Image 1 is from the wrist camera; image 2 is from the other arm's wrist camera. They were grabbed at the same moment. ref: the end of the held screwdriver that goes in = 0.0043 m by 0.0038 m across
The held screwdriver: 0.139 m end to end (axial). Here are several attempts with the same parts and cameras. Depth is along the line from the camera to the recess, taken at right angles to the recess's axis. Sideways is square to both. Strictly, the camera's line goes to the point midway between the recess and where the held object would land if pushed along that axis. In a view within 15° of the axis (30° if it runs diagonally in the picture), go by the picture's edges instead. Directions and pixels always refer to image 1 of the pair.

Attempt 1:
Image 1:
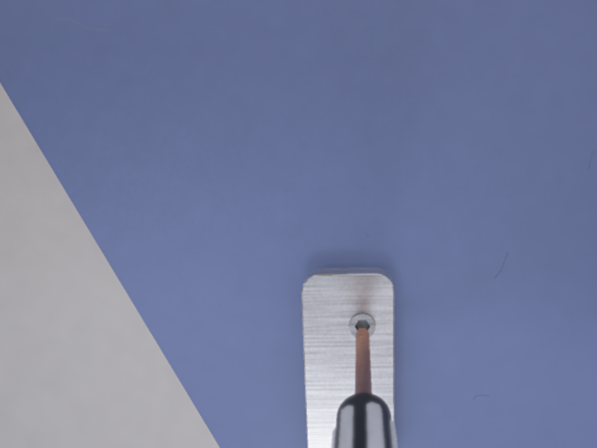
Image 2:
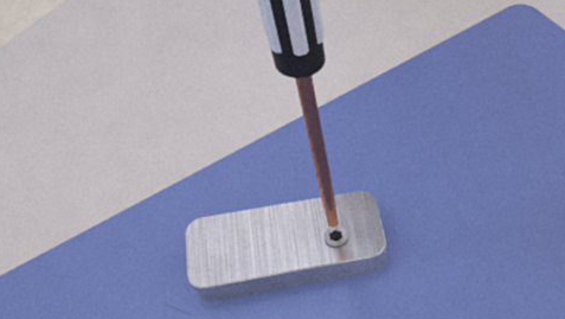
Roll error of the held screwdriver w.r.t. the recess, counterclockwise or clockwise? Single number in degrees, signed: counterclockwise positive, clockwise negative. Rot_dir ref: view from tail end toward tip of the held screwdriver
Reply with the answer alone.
0
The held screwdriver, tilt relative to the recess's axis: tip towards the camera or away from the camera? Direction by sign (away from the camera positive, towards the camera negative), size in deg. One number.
0
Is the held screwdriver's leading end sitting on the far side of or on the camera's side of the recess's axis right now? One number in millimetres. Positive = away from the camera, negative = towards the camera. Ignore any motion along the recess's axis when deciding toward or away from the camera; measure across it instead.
0.0
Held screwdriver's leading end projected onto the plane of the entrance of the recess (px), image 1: (362, 326)
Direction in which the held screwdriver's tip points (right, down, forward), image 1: [0.02, -0.29, 0.96]

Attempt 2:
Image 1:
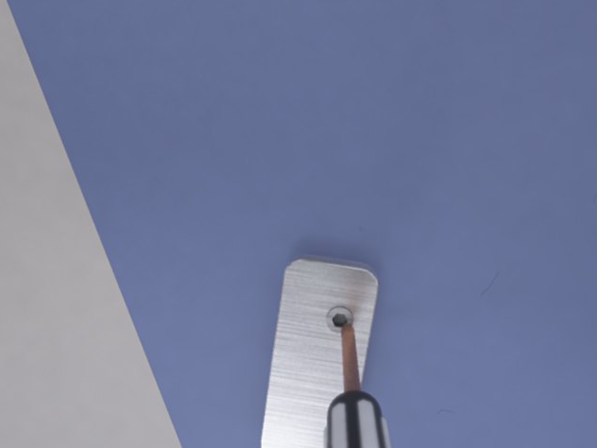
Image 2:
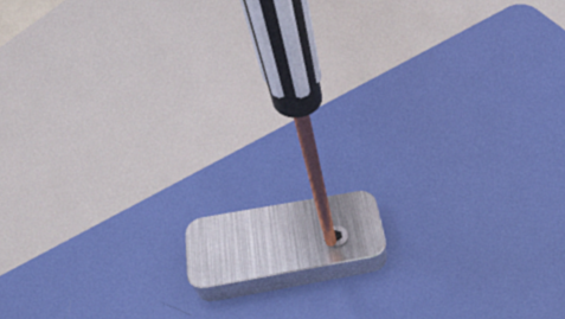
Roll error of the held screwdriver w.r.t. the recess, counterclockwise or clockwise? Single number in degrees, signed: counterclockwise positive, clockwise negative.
+10
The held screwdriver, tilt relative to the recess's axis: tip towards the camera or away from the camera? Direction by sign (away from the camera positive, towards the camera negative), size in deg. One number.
-1
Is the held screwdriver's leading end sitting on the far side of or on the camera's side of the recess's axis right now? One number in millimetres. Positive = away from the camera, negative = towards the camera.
+2.4
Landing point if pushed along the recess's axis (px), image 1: (347, 328)
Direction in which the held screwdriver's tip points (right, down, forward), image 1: [-0.02, -0.30, 0.95]

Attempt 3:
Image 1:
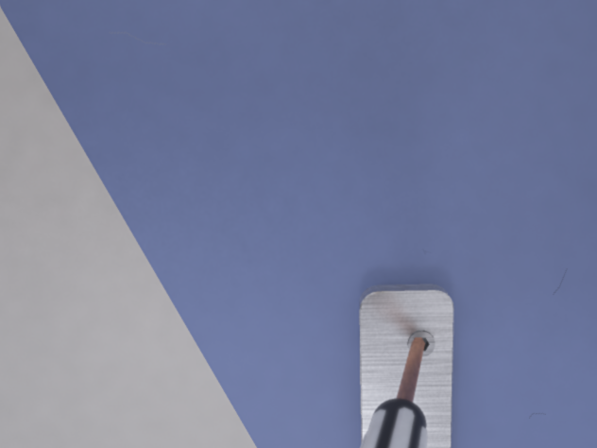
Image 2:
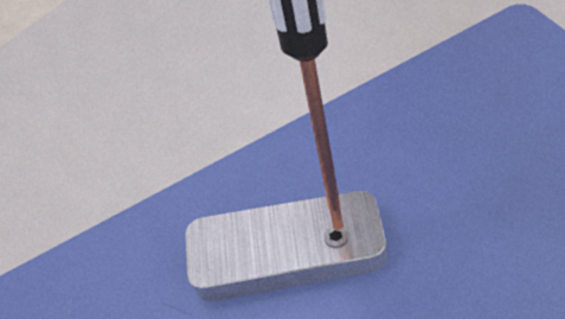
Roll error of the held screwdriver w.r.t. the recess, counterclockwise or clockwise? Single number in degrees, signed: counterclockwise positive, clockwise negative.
0
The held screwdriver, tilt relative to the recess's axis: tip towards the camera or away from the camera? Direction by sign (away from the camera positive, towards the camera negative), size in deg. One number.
+3
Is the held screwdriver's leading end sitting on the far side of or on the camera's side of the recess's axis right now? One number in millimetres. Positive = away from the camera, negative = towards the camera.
-1.9
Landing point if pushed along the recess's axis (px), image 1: (417, 340)
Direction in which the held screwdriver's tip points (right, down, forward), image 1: [0.16, -0.26, 0.95]

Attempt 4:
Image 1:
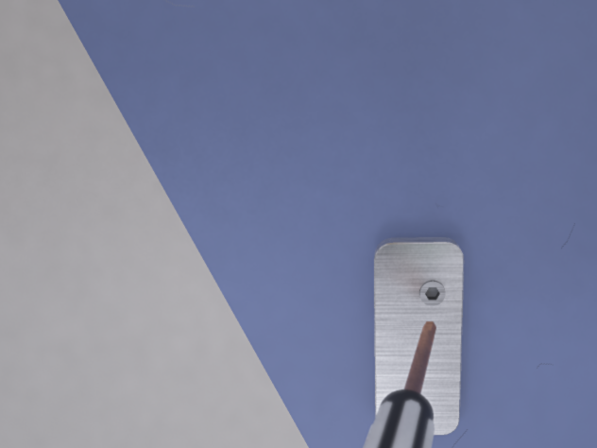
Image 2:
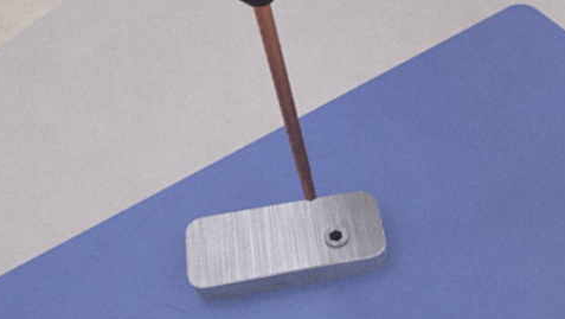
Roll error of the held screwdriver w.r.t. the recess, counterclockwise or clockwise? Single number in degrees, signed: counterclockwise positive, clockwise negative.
0
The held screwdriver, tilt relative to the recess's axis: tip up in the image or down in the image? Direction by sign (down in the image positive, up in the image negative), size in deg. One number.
-1
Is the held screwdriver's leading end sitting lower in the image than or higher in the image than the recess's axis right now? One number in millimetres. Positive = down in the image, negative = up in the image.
+5.7
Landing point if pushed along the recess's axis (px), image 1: (426, 309)
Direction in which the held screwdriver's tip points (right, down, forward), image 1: [0.18, -0.31, 0.93]

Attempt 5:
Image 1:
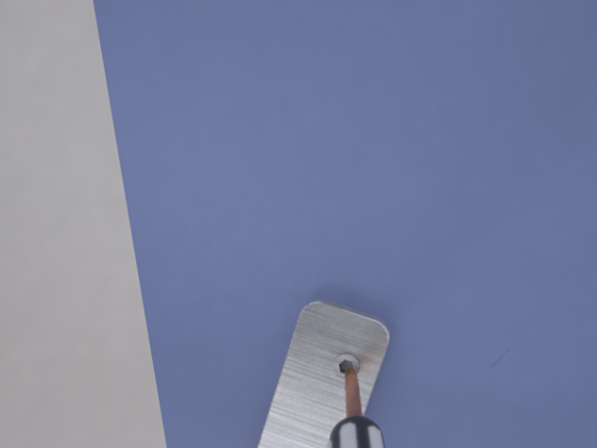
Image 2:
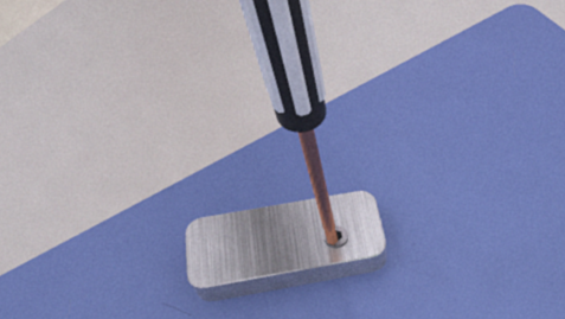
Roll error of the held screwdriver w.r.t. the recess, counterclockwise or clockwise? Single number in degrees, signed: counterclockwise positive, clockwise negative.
+1
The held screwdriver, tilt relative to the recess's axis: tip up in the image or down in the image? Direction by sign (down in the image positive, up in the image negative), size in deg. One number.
-3
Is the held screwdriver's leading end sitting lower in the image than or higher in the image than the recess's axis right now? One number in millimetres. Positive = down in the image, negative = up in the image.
+2.1
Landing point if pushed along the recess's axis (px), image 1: (351, 373)
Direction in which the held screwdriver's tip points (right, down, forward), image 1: [-0.01, -0.18, 0.98]
